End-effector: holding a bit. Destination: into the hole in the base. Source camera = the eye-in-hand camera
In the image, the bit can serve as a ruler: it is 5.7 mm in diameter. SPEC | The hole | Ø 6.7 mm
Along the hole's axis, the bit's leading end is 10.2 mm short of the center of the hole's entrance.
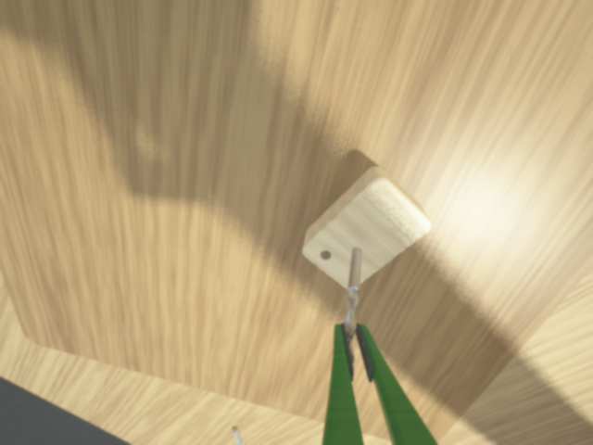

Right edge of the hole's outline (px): (331, 255)
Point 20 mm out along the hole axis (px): (324, 275)
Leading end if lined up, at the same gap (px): (324, 265)

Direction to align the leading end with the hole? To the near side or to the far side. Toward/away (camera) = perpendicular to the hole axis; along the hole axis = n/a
Far side

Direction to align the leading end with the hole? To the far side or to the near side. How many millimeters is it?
10.1 mm to the far side
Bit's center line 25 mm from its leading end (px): (353, 285)
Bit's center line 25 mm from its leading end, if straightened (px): (359, 277)
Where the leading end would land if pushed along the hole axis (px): (355, 241)
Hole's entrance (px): (325, 255)

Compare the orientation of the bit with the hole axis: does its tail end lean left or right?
Left

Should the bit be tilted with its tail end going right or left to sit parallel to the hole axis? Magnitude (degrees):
6.4° right

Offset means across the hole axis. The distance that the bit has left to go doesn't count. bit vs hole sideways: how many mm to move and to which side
18.0 mm, left
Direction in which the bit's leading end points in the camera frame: [0.22, -0.62, 0.75]

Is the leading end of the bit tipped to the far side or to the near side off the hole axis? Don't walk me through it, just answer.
Near side
